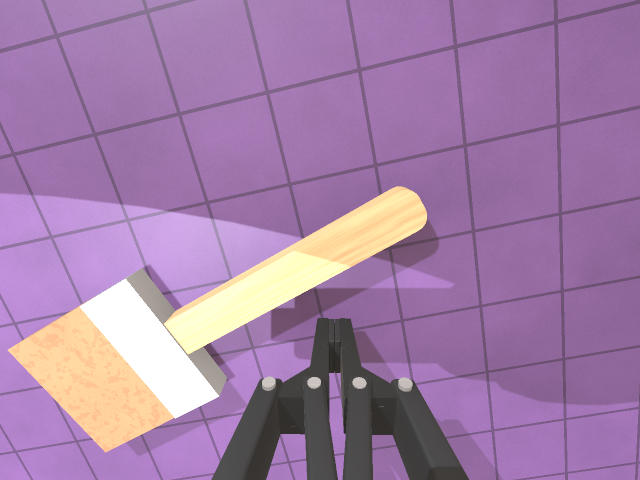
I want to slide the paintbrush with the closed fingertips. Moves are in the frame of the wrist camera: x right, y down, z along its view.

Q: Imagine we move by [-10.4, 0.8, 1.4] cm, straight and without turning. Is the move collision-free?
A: No.
